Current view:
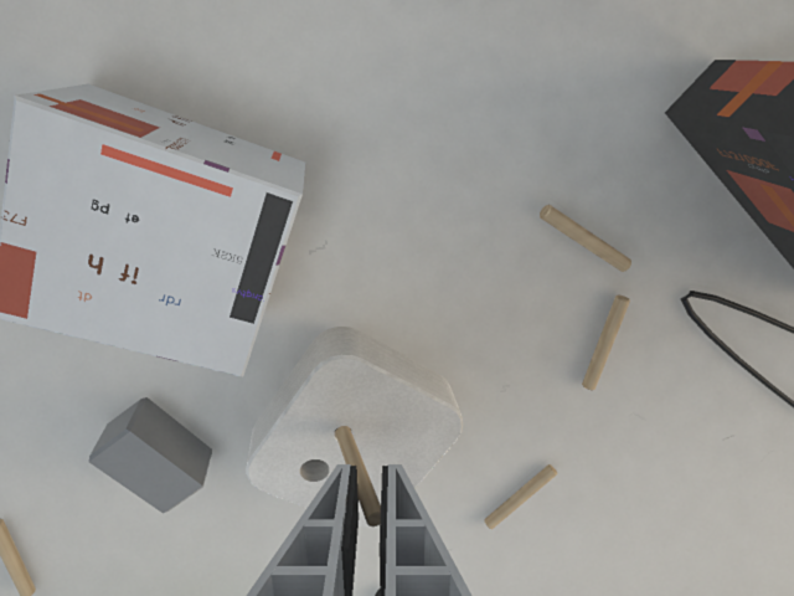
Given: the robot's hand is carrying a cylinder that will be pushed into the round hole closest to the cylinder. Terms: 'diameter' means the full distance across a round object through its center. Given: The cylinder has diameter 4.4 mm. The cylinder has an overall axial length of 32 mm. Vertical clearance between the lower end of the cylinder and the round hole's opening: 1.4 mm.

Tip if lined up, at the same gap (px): (343, 437)
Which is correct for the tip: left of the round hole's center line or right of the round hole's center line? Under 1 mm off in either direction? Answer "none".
none
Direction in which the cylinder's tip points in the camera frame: [-0.32, -0.40, 0.86]
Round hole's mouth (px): (343, 433)
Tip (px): (342, 431)
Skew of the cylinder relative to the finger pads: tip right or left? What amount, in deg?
19° left
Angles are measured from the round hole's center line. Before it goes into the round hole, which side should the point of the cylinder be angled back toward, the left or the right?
It should be angled back toward the right.
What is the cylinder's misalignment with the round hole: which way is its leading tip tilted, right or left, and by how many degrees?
Left, 11 degrees
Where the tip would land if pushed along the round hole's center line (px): (342, 428)
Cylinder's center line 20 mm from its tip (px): (361, 482)
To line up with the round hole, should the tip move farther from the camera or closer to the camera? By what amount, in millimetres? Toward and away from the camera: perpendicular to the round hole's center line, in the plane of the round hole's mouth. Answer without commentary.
2 mm farther
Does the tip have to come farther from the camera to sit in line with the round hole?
Yes
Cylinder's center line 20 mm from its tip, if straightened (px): (346, 485)
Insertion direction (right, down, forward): [-0.14, -0.42, 0.89]
